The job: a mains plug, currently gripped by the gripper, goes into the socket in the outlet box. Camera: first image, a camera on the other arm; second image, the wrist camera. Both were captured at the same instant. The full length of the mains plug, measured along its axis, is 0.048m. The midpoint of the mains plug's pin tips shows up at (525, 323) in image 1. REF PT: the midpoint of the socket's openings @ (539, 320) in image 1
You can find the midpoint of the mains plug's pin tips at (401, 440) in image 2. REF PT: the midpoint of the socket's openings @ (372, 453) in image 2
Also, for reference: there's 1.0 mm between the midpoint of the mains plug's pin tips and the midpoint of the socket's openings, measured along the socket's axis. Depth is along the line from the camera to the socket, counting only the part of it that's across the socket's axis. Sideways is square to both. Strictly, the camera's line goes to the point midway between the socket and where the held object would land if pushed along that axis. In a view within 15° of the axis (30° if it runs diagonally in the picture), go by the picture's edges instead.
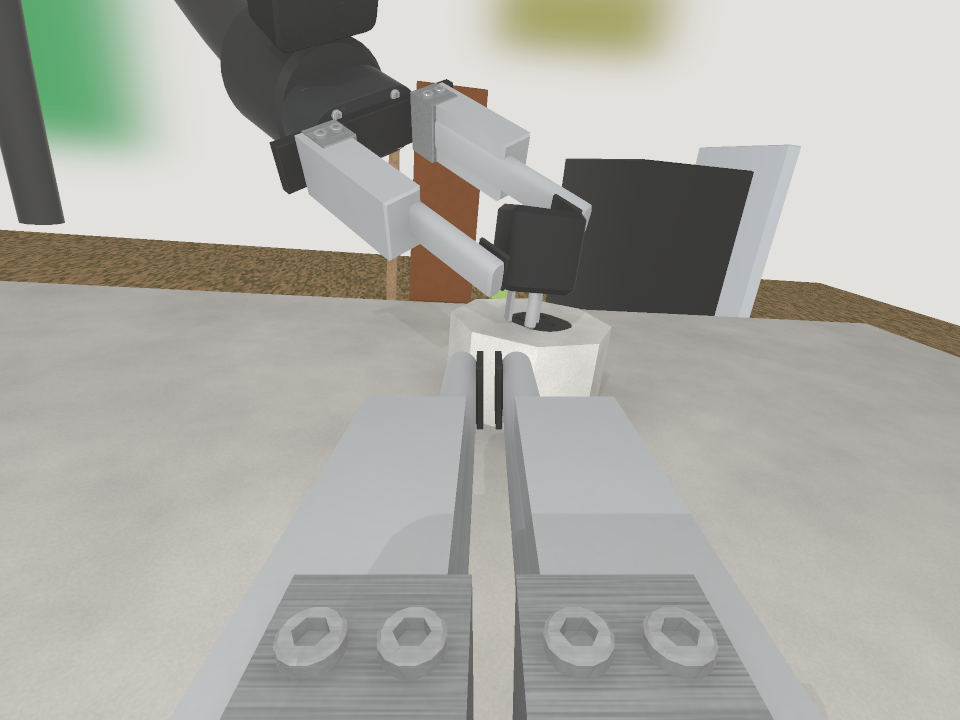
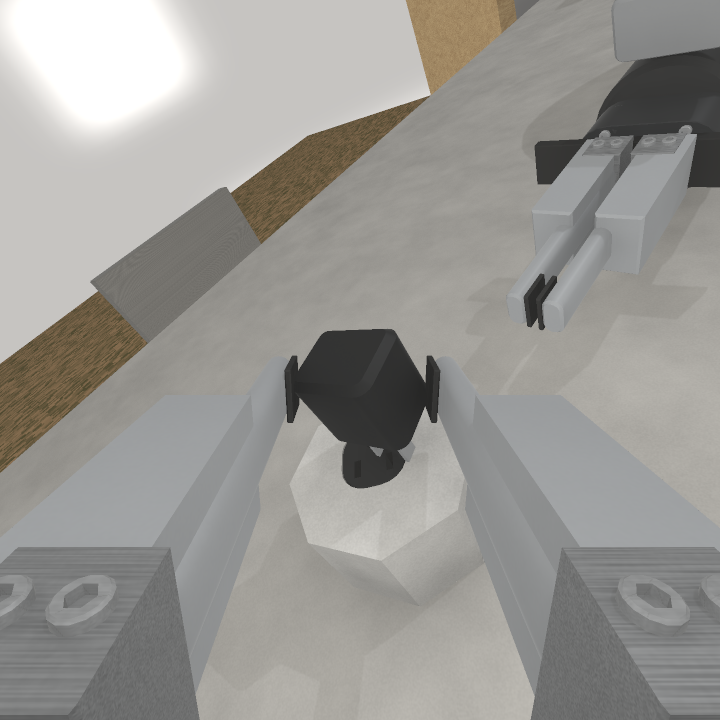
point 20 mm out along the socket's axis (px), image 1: (545, 277)
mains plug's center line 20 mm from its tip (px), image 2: (378, 409)
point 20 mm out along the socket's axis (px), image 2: (352, 421)
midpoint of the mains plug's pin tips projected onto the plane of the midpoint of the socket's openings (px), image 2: (402, 441)
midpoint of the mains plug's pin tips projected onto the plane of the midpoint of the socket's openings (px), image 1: (524, 326)
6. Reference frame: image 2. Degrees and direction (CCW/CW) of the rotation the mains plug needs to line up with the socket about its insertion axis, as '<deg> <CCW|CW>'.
29 CCW
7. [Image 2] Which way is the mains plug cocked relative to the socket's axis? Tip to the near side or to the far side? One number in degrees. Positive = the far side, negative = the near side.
0
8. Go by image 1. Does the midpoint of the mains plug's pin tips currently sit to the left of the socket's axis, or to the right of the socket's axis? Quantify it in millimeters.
6.1 mm left
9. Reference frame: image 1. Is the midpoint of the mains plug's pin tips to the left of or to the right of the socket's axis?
left
